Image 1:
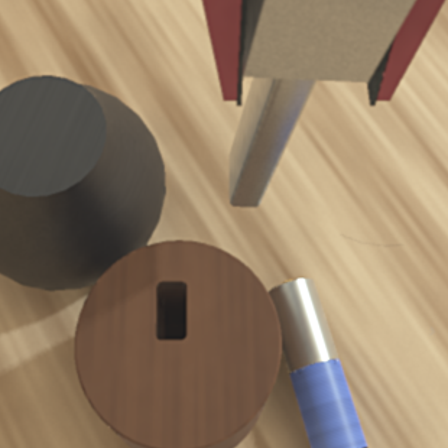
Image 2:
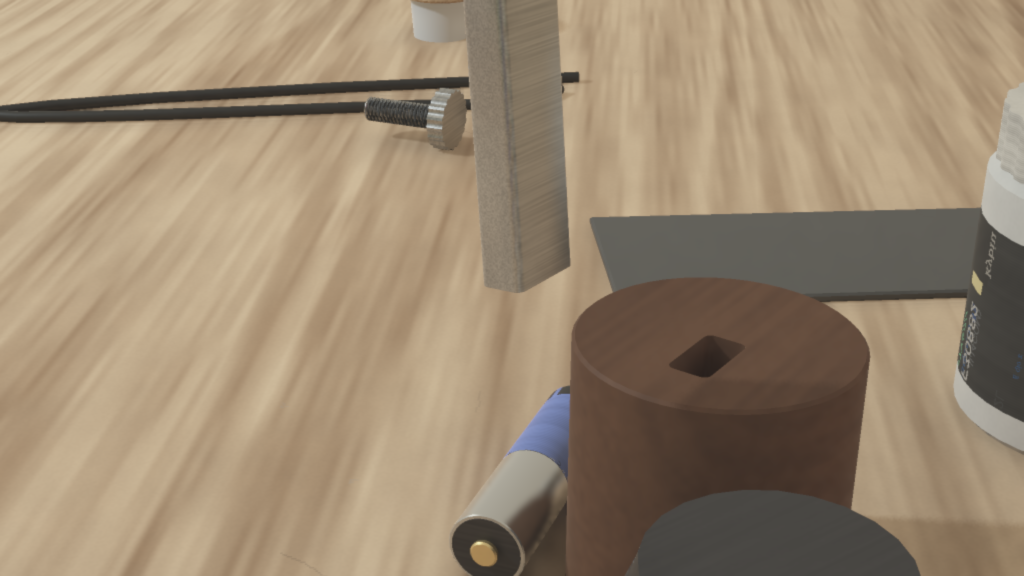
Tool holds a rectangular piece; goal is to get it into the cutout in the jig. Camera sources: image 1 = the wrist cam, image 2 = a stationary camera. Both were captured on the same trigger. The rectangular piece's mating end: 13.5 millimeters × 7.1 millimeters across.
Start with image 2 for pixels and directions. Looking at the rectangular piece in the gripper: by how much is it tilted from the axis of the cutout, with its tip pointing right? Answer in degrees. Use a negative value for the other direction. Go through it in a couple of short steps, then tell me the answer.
Tip at [527, 274]
30 mm back along its center line: [515, 71]
If it were straight, that would be at [530, 75]
The difference has a component of 15.8 px left
At about 7.27 px/mm, that's 15.8 / 7.27 = 2.2 mm
Its top leans asin(2.2 / 30) = 4° that way, so its tip points right
=> 4
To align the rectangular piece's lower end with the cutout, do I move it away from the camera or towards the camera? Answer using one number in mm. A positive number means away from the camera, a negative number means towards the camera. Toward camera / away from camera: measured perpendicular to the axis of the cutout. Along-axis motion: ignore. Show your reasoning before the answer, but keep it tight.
Image 2: tip at [527, 274], cutout at [707, 355]
Image 1: tip at [244, 178], cutout at [171, 310]
Let g be the gap along the axis, d the offset away from image 2's camera, and s the offset to the right in image 2
s ≈ -27.6 mm
In image 2 it looks 9.8 mm out along the axis: 0.89 g + 0.46 d + 0.03 s = 9.8
In image 1 it looks 25.3 mm out along the axis: 0.23 g - 0.92 d - 0.33 s = 25.3
Solving: g = 18.6 mm, d = -12.9 mm
=> 12.9
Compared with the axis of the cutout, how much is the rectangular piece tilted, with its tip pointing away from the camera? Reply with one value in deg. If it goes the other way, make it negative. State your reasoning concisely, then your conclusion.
If it were straight, the rectangular piece would be seen about 65° from end-on
It's seen about 69° from end-on
Its top leans 69 - 65 = 4° away from the camera, so its tip points towards the camera
=> -4
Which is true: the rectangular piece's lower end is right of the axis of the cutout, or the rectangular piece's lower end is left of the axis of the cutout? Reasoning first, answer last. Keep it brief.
Tip at [527, 274], cutout at [707, 355]
Gap along the axis ≈ 18.8 mm
Pushed straight in, it lands at [526, 387]
Its miss has a component of 179.4 px left
Scale that way ≈ 6.5 px/mm
Offset = 179.4 / 6.5 = 27.6 mm
=> Left
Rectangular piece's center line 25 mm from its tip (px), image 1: [261, 135]
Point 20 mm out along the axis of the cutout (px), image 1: [167, 288]
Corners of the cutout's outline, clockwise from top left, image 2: [665, 366], [708, 333], [748, 346], [707, 379]
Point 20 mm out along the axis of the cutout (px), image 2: [715, 239]
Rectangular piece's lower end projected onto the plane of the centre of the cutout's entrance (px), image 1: [241, 206]
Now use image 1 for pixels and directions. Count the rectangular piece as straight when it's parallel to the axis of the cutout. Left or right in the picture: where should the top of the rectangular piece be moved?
Left
